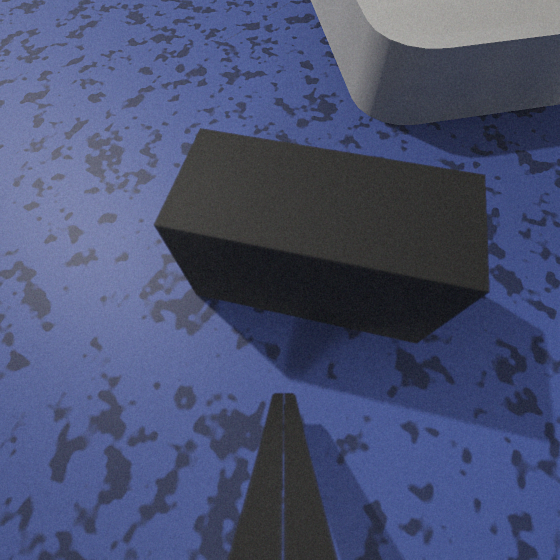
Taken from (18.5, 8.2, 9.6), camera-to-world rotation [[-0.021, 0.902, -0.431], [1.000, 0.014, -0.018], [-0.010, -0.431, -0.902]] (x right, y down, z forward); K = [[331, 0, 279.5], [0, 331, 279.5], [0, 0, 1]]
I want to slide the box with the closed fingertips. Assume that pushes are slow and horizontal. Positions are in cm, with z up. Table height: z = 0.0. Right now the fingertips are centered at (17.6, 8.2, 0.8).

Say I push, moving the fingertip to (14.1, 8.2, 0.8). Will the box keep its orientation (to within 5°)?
No.

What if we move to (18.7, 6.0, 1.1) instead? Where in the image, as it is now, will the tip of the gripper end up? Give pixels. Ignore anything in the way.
(185, 449)

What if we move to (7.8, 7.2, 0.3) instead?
(261, 136)

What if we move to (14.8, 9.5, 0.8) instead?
(328, 298)

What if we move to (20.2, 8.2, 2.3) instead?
(281, 546)

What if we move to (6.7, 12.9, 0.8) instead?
(407, 106)
